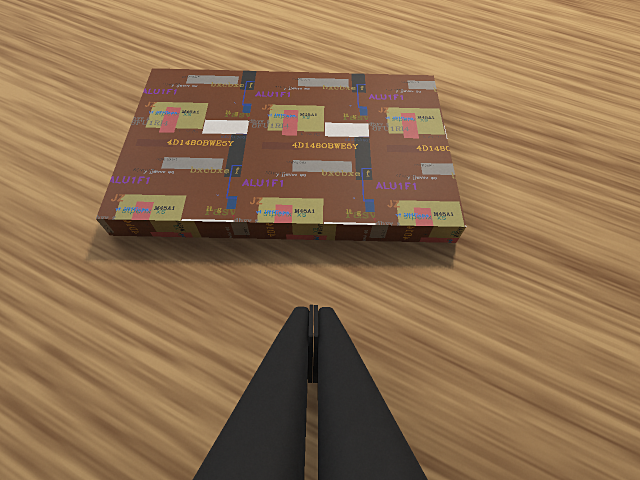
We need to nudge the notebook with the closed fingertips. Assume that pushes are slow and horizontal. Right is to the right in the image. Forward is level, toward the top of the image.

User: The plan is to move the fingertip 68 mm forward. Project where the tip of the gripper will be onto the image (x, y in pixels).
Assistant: (315, 166)

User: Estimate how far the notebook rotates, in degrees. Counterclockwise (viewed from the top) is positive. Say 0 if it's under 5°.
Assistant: 8
